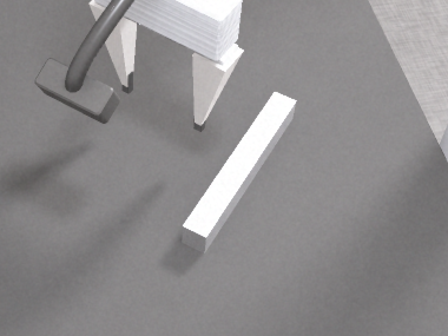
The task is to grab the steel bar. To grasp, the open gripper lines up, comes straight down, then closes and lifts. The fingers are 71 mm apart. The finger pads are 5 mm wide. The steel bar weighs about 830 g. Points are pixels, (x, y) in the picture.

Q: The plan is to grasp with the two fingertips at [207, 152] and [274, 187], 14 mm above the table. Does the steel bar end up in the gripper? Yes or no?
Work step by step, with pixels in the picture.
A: Way in: clear.
The fingers overlap it by 12 mm from their tips.
Width at the pads: 22 mm
Once gripped, the pads press on it head-on.
Weight: about 830 g
Center of mass: [241, 168], 2 mm horizontally from the middle of where it's gripped
The pads can hold that.
Answer: Yes
